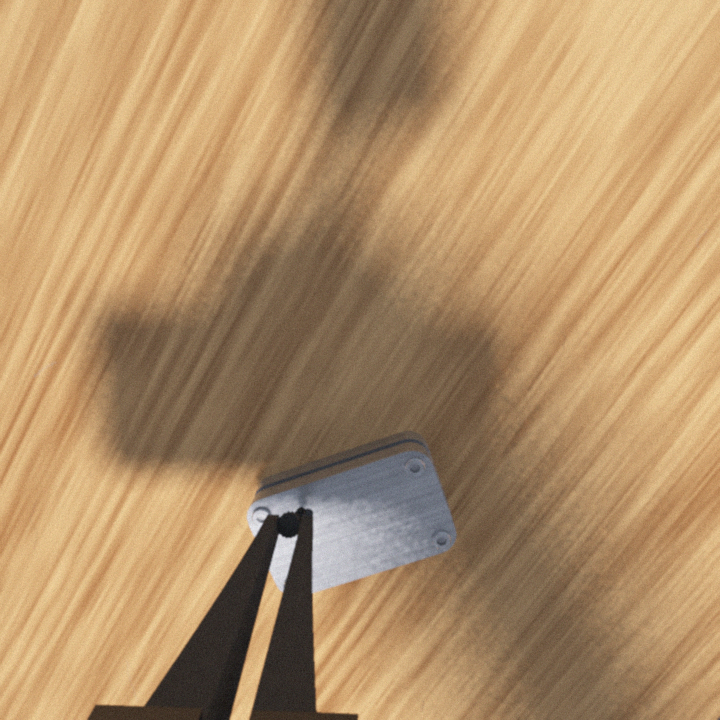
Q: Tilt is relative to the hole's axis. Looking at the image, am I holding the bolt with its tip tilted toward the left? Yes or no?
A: No
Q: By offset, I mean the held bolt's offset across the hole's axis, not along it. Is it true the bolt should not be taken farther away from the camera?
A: No
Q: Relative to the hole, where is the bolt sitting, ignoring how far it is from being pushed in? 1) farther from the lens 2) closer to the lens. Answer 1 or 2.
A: 2
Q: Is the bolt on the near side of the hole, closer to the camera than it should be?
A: Yes
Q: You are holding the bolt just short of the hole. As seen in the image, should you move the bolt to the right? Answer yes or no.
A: Yes
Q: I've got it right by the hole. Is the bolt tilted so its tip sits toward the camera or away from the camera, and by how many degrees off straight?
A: Tip away from the camera, 14.4°
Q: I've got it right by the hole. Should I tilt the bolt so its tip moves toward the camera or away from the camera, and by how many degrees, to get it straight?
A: Tip toward the camera, 14.4°
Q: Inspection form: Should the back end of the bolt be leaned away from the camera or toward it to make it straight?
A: The back end should be leaned 14.4° away from the camera.
